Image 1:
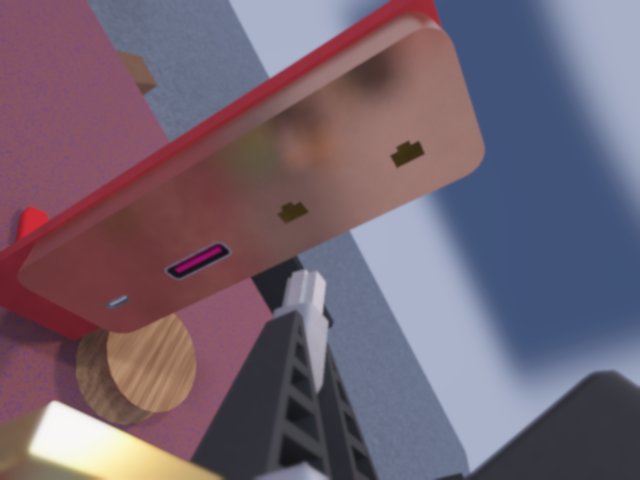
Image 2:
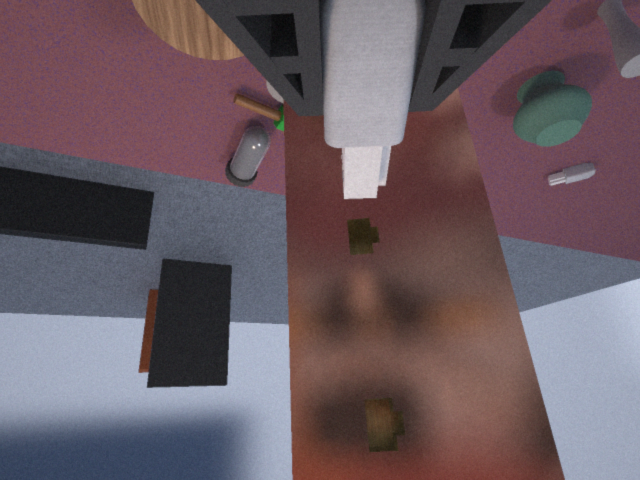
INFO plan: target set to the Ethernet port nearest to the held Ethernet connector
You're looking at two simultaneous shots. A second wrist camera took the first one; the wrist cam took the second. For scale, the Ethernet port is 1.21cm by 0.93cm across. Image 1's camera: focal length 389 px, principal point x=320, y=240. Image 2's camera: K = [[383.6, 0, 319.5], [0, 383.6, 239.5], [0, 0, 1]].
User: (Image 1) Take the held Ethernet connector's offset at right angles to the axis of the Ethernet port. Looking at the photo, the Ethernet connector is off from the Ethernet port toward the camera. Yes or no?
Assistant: Yes
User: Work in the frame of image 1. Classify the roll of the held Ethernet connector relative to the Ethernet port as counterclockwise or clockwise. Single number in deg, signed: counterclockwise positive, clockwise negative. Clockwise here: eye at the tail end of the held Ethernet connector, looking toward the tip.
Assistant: -2
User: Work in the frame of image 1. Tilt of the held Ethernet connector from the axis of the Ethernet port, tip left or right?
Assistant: right
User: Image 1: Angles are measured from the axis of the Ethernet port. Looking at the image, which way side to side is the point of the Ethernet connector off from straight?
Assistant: Right
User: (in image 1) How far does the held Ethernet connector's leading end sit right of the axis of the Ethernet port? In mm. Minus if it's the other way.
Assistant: 3.6
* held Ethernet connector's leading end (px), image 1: x=306, y=279
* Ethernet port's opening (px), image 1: x=292, y=213
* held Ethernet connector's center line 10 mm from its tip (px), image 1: x=303, y=303
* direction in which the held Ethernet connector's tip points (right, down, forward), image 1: [0.10, -0.71, 0.69]
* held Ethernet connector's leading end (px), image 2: x=358, y=178
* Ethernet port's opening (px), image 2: x=360, y=236
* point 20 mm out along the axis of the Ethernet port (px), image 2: x=359, y=204
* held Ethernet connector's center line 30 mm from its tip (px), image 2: x=366, y=38
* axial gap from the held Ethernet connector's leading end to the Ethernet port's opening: 38.6 mm
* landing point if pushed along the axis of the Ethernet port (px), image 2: x=360, y=247
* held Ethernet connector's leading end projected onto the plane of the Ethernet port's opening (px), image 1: x=301, y=209
